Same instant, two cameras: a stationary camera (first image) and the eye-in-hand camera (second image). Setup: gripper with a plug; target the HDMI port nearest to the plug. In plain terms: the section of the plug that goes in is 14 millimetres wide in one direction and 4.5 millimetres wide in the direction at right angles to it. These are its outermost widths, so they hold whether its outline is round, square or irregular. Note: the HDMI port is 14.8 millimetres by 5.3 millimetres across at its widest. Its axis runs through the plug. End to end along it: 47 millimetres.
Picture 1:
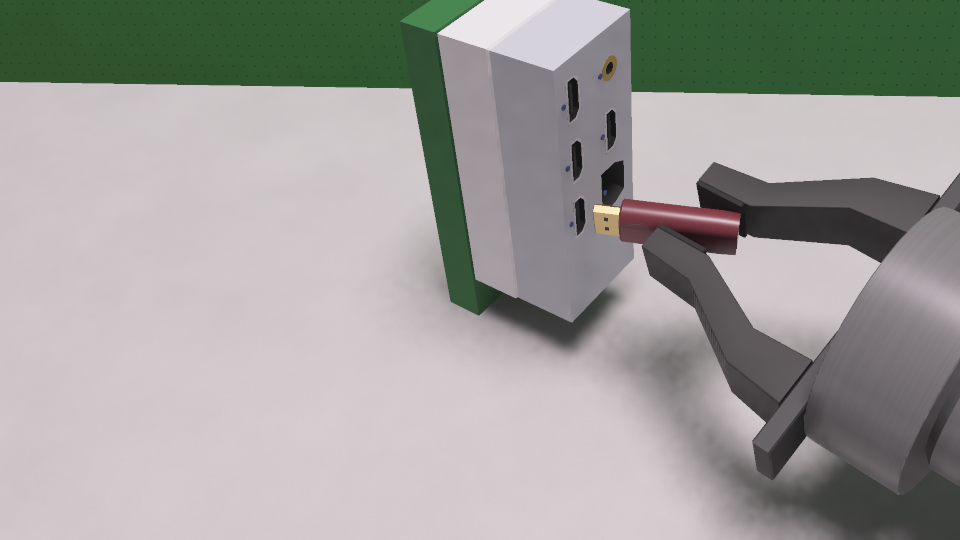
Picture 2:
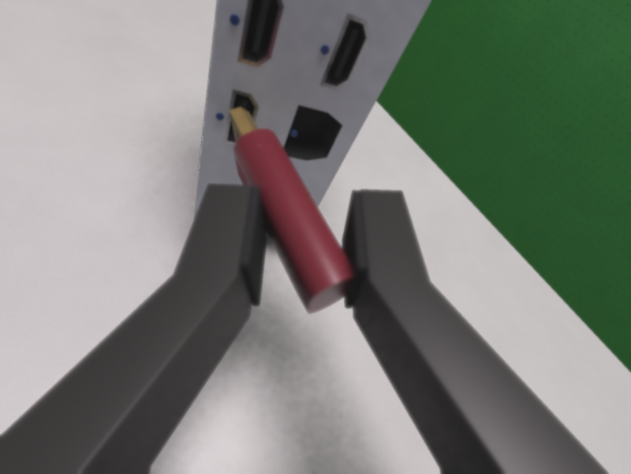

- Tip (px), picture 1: (595, 216)
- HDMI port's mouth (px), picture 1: (580, 215)
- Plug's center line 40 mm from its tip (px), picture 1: (716, 231)
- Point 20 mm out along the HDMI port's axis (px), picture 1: (630, 235)
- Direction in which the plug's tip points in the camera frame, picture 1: [-0.96, -0.13, 0.25]
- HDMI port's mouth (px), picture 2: (241, 120)
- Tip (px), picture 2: (242, 129)
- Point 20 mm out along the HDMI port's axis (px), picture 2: (239, 174)
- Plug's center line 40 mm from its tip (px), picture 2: (315, 265)
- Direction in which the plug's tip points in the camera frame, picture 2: [-0.45, -0.81, 0.36]
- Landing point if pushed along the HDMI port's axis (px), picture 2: (242, 114)
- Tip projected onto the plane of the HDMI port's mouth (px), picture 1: (579, 210)

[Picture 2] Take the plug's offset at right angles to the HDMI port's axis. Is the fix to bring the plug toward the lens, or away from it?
Away from the lens, 2.1 mm.

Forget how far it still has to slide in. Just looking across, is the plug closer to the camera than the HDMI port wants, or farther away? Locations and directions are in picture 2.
closer

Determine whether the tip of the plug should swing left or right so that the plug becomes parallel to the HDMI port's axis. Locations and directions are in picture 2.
Right

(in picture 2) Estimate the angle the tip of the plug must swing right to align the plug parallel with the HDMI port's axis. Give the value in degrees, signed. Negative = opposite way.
+22

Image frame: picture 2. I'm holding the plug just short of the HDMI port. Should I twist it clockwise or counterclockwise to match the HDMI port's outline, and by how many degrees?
Clockwise, 19 degrees.

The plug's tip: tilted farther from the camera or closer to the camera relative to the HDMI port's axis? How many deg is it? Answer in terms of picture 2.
Closer, 6 deg

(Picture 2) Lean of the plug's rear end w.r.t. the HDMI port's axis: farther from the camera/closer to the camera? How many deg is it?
Farther, 6 deg

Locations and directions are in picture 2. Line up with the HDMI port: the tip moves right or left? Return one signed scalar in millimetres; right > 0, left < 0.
-0.2
